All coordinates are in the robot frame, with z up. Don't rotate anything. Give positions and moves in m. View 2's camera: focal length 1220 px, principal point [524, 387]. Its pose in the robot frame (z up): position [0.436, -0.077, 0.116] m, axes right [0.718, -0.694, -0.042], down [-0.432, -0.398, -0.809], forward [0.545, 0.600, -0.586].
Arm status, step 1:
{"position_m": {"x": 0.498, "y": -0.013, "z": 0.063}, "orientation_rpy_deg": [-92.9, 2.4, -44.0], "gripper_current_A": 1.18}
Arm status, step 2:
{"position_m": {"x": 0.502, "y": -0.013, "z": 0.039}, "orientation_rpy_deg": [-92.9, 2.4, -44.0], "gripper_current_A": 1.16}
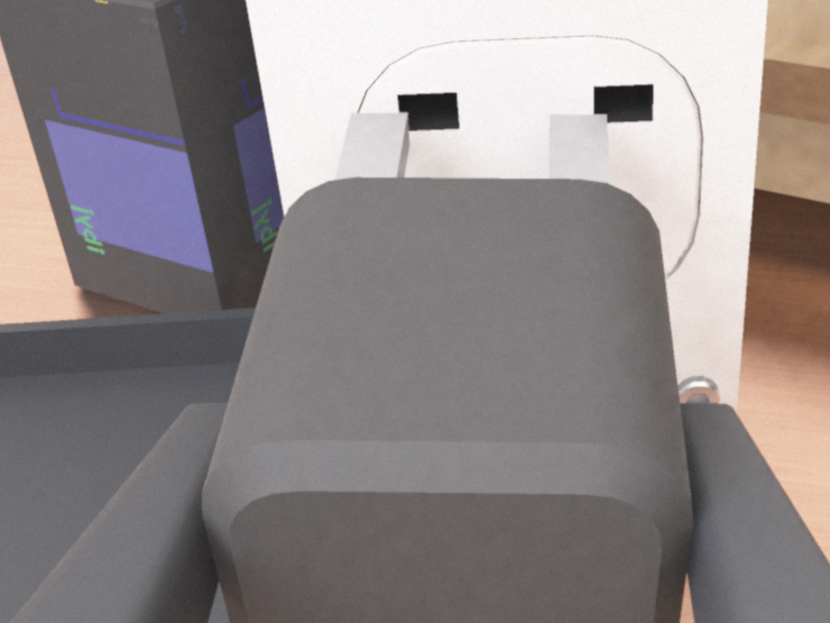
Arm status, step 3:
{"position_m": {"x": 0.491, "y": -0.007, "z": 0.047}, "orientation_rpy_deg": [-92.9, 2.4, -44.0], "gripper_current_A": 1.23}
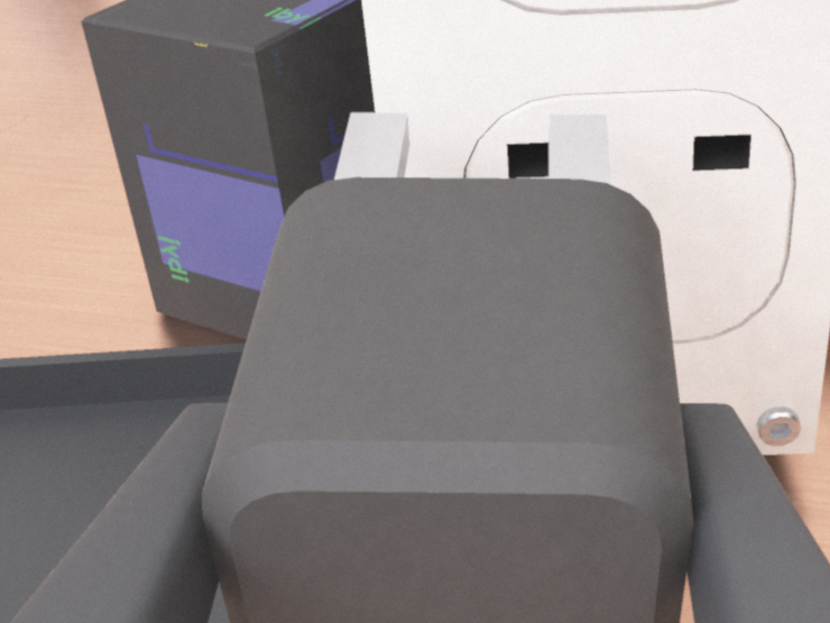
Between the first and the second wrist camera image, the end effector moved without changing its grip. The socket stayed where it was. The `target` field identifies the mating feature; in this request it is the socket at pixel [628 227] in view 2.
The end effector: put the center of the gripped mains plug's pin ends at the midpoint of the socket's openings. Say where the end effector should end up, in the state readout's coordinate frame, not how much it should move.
{"x": 0.507, "y": -0.016, "z": 0.040}
